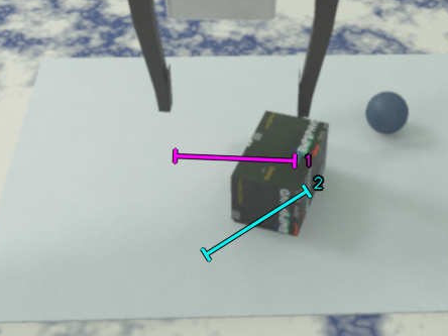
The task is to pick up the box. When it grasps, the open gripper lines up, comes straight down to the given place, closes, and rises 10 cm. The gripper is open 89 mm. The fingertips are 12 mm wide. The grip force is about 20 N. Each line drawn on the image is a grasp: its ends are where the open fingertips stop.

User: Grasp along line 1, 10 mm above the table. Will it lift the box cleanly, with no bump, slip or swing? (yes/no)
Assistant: no
